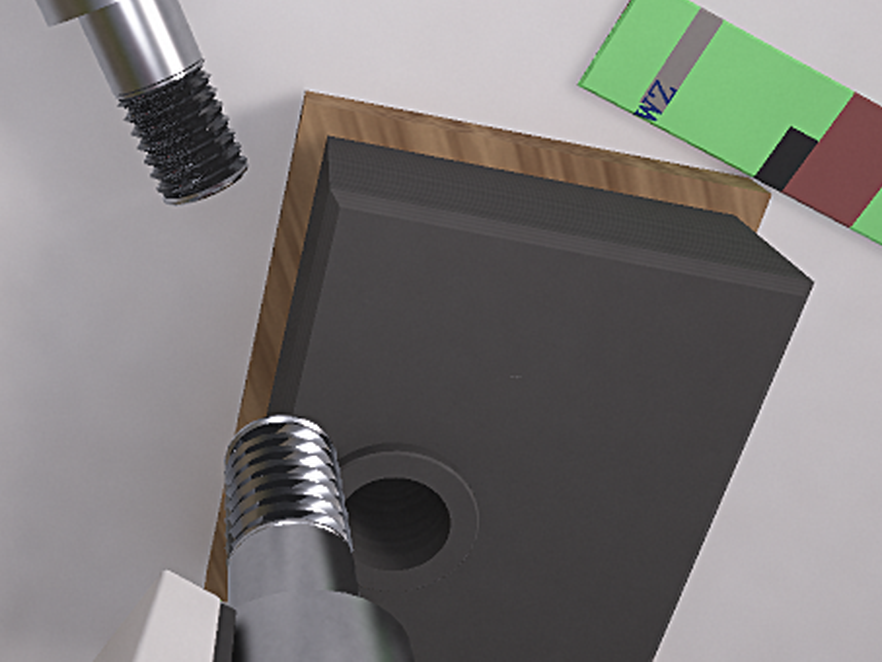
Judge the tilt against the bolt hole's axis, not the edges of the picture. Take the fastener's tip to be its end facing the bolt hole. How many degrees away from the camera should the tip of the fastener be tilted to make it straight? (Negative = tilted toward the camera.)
7°
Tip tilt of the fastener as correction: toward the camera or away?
As correction, the tip should be tilted 7° away from the camera.
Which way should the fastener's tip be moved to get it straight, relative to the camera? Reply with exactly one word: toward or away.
away
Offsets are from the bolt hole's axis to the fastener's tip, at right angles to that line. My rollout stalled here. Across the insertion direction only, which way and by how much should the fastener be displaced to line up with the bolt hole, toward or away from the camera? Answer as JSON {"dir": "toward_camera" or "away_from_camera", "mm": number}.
{"dir": "away_from_camera", "mm": 18.4}
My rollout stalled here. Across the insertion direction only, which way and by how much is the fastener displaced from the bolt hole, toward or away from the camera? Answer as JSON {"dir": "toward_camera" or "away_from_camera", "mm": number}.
{"dir": "toward_camera", "mm": 18.4}
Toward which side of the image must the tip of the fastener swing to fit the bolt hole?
Right
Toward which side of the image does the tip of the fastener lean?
Left
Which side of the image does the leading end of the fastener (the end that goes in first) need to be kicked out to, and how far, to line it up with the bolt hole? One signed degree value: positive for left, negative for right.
-5°
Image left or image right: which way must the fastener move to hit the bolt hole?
Image right
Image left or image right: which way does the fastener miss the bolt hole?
Image left
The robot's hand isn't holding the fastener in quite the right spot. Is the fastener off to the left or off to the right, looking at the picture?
It's off to the left.
